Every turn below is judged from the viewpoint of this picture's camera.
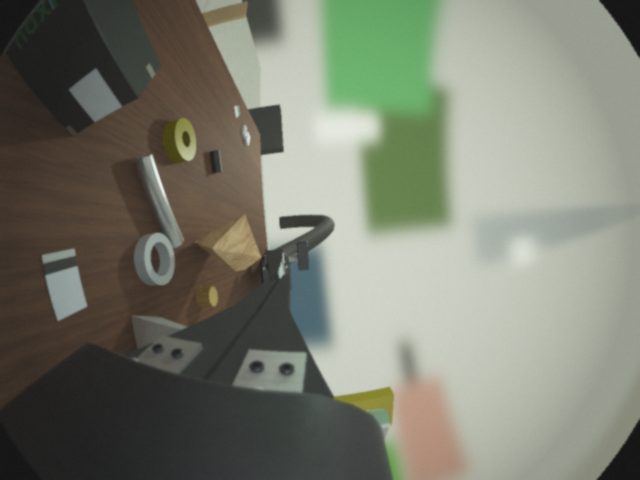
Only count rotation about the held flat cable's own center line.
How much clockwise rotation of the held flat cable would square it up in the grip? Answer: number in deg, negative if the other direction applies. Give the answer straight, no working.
4
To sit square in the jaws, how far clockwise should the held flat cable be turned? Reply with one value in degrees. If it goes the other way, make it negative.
4
